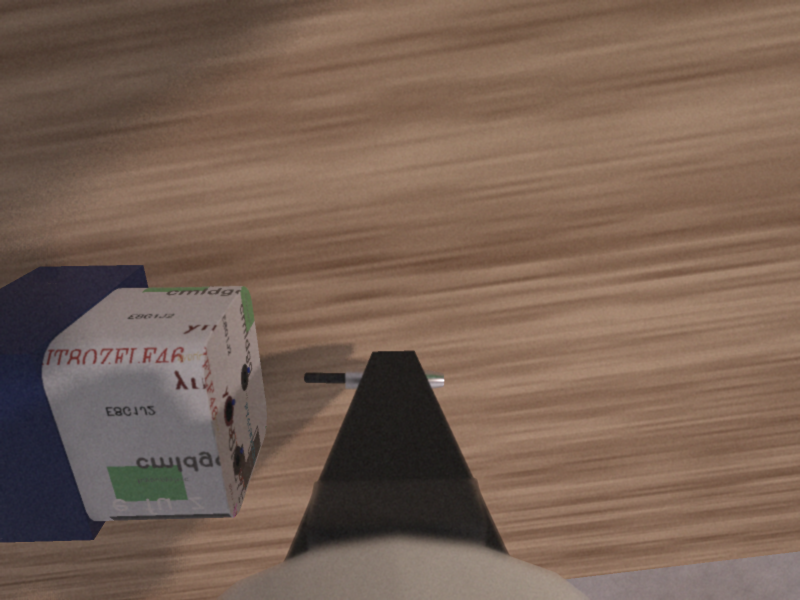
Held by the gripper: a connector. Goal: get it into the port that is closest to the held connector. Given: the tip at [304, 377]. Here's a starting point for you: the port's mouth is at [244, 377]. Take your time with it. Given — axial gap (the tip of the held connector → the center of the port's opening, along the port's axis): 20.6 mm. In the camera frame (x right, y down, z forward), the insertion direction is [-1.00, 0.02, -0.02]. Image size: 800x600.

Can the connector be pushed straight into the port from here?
No. Tilt the connector's tail end 2.2 degrees toward the top of the picture, pivoting on its tip. Move the connector 0.0006 m toward the top of the picture and 0.0016 m to the far side. Then guide it straight in.
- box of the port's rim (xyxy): [243, 371, 246, 383]
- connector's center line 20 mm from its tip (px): [363, 378]
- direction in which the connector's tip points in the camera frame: [-1.00, -0.02, -0.04]
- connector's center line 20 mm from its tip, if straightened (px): [363, 376]
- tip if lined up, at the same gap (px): [305, 375]
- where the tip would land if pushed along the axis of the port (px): [243, 378]
